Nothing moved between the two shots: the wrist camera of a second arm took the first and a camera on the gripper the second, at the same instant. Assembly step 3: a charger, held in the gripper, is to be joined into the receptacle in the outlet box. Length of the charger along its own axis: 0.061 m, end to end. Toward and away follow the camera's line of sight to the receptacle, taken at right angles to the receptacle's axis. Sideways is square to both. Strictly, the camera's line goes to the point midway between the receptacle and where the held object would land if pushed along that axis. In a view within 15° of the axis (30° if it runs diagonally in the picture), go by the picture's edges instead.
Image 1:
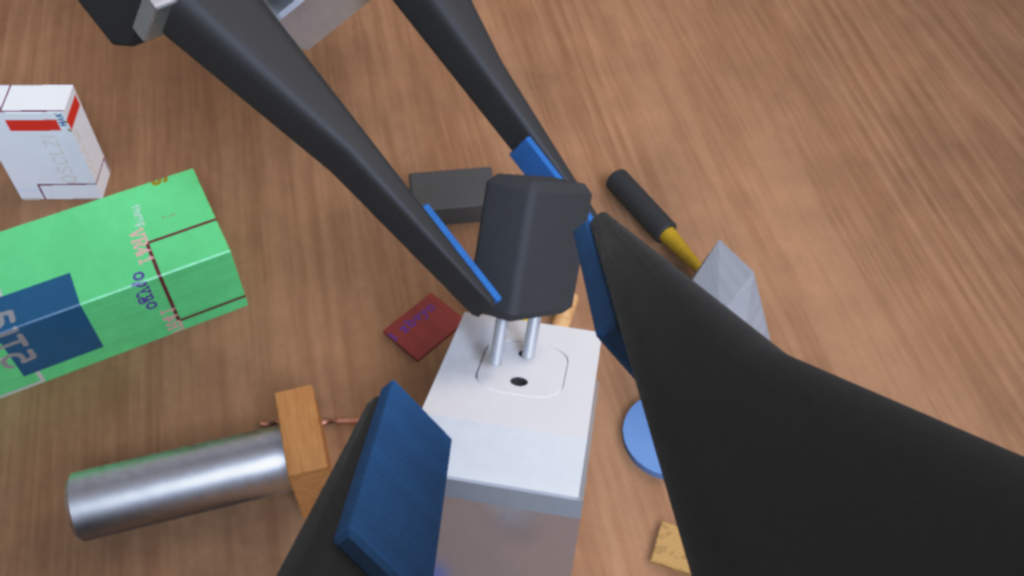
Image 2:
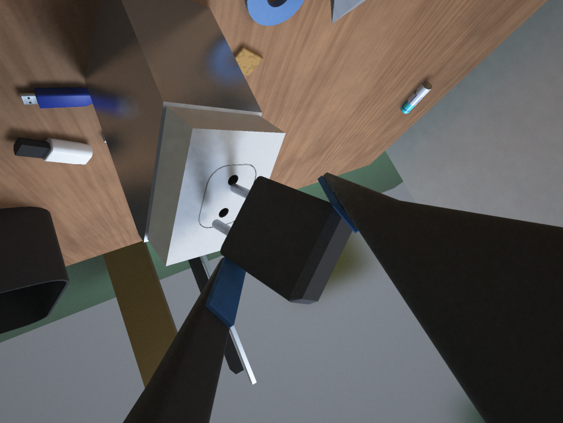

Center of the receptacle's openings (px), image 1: [522, 367]
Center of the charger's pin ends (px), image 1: [511, 361]
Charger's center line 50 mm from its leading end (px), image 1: [536, 212]
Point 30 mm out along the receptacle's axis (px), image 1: [532, 286]
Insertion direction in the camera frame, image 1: [-0.09, 0.90, 0.42]
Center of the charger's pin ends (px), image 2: [224, 205]
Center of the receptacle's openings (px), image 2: [228, 196]
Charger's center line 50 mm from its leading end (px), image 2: [305, 248]
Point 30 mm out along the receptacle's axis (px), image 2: [266, 234]
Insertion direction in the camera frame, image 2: [-0.65, -0.57, 0.51]
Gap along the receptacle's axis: 2.9 mm
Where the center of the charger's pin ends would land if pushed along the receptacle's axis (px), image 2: [220, 201]
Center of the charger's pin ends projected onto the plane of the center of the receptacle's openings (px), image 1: [511, 369]

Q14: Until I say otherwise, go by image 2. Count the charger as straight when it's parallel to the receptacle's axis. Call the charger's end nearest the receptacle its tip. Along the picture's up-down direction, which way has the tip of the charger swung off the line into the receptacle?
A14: Downward

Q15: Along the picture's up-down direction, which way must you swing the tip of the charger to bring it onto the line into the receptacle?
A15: Upward

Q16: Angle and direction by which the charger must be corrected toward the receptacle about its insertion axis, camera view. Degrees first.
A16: 28° counterclockwise

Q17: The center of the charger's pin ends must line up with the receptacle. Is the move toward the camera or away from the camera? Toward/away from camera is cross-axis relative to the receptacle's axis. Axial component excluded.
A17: Away

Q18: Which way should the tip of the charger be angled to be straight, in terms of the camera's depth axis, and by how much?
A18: Toward the camera, 8°

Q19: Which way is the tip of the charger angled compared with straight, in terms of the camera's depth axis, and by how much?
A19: Away from the camera, 8°

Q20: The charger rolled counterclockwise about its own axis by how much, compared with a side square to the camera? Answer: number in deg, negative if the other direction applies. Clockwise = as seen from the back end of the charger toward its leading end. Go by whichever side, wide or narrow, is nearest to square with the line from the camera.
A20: 2

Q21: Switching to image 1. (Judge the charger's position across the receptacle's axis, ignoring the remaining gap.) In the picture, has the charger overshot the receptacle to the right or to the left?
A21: It has overshot to the left.

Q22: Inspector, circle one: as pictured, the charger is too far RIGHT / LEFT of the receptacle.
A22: Left
